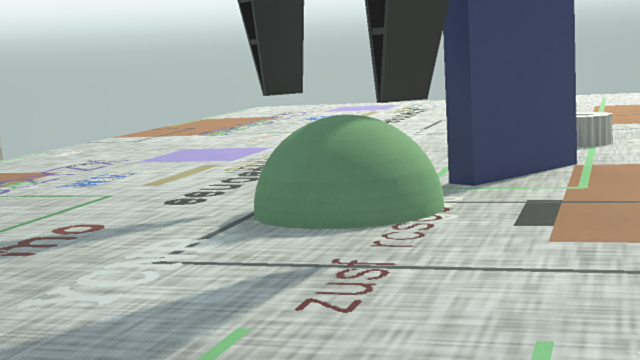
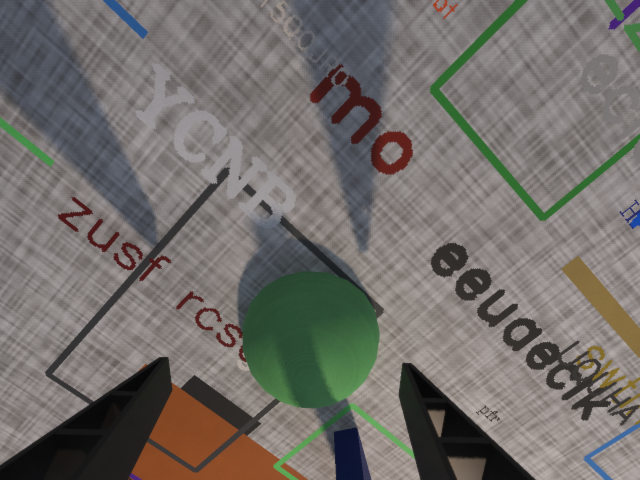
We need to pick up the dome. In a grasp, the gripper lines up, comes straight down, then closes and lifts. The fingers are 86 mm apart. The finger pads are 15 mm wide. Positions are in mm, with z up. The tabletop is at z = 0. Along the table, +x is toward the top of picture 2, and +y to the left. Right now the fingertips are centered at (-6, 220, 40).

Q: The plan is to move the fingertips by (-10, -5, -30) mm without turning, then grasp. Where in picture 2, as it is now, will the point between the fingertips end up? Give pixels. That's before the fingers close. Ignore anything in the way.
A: (302, 350)

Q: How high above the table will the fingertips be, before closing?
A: 10 mm

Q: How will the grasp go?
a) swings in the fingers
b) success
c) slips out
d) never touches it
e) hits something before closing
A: b
